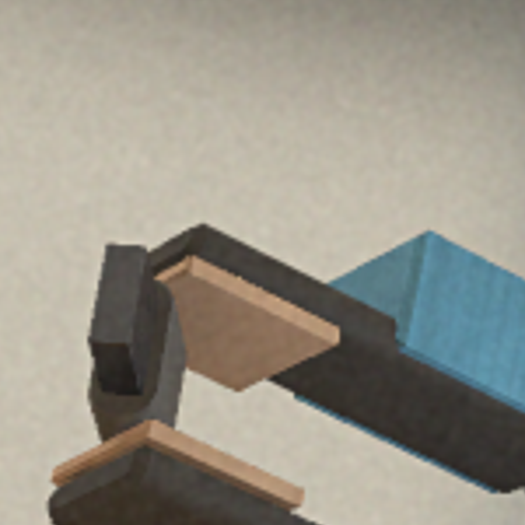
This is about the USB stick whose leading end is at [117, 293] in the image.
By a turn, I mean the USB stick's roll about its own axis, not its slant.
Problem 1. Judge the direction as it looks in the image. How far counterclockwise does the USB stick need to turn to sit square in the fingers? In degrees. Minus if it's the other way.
-4

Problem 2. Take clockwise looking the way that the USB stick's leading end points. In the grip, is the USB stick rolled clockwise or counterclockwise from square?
clockwise
